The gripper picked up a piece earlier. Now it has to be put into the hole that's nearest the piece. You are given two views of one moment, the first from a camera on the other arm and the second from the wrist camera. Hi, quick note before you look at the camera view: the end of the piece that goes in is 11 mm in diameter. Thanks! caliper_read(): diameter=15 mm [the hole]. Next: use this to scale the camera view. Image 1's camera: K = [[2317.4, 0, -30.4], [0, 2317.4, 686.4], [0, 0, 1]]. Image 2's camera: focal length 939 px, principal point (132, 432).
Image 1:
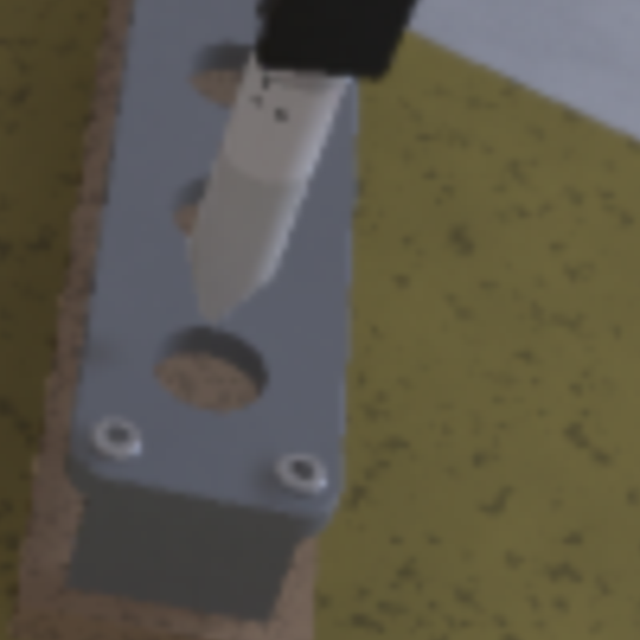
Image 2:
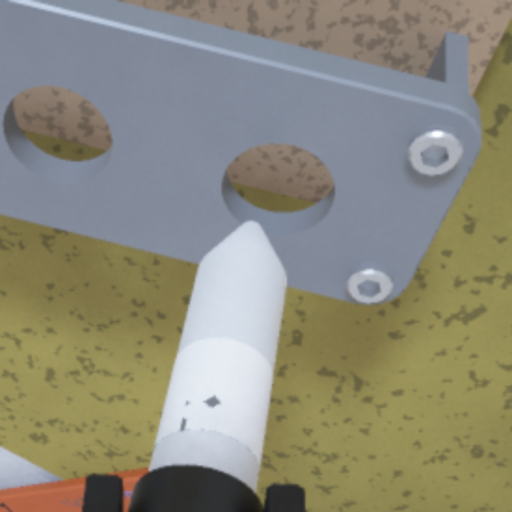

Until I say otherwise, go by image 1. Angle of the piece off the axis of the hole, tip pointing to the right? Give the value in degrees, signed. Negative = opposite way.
-2.5
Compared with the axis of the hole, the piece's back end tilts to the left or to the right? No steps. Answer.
Right
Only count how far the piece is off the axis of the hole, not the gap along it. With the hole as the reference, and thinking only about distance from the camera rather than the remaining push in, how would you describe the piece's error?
Further from the camera than the target
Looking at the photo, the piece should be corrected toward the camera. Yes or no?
Yes
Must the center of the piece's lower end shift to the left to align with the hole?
No
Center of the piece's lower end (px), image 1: (211, 314)
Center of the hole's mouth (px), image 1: (210, 368)
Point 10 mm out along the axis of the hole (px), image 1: (227, 311)
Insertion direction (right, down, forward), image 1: [-0.13, 0.60, 0.79]
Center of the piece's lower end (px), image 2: (251, 229)
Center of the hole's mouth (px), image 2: (277, 191)
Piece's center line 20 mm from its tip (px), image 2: (230, 335)
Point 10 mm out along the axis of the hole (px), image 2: (268, 241)
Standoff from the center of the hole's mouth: 7.0 mm
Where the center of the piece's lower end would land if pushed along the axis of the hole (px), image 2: (257, 196)
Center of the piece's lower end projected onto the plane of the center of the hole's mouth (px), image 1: (199, 354)
